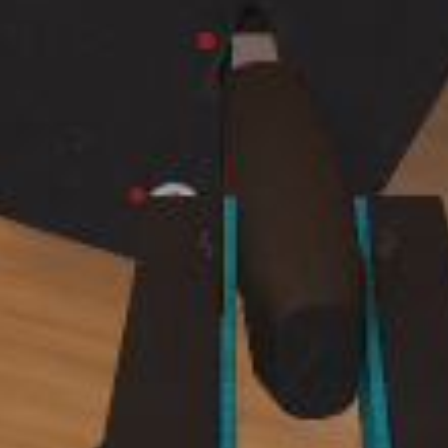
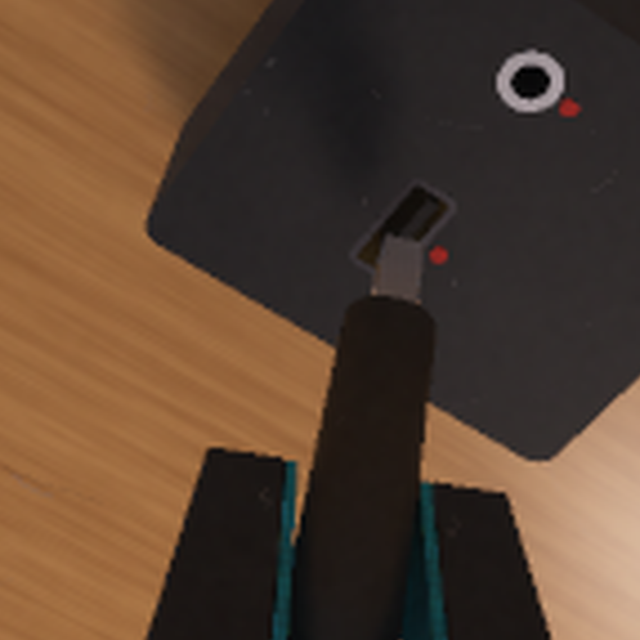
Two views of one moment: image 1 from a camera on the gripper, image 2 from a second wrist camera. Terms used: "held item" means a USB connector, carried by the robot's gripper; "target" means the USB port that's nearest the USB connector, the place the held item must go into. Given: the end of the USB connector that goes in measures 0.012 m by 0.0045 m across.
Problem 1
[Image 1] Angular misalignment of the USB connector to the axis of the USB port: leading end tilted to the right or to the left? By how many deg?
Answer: Left, 3°
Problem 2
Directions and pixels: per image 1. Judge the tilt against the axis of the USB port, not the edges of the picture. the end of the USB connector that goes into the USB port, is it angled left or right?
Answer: left
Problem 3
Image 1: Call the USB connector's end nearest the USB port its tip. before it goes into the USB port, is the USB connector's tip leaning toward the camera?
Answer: no
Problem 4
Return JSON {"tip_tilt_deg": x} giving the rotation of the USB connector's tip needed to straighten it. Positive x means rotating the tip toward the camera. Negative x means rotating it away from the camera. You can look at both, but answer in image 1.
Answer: {"tip_tilt_deg": 3}
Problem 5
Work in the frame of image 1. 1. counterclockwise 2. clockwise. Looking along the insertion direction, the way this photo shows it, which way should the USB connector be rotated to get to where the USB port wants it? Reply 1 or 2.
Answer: 2
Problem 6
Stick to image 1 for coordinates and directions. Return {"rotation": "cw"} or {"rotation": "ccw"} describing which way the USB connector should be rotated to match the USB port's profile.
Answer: {"rotation": "cw"}
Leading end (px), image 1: (252, 82)
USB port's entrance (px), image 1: (246, 54)
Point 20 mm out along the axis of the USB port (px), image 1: (254, 137)
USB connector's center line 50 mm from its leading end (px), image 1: (311, 336)
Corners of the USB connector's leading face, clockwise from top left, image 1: (232, 34), (271, 32), (271, 128), (233, 130)
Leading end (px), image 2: (395, 280)
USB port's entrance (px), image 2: (402, 231)
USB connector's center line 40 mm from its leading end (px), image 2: (345, 578)
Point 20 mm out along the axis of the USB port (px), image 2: (393, 340)
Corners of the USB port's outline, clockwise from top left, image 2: (416, 184), (451, 205), (389, 276), (355, 256)
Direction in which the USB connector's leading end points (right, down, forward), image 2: [0.13, -0.52, 0.85]
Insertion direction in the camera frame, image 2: [0.08, -0.48, 0.87]
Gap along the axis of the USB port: 0.009 m
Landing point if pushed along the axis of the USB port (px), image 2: (398, 236)
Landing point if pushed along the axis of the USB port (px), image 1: (248, 49)
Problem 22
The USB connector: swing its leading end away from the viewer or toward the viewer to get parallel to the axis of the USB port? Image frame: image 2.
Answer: Away
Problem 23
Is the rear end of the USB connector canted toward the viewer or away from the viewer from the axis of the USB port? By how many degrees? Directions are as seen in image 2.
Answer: Away, 3°
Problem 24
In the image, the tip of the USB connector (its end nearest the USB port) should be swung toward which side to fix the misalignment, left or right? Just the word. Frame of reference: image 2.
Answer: left
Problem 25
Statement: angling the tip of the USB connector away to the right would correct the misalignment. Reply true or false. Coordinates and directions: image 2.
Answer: false
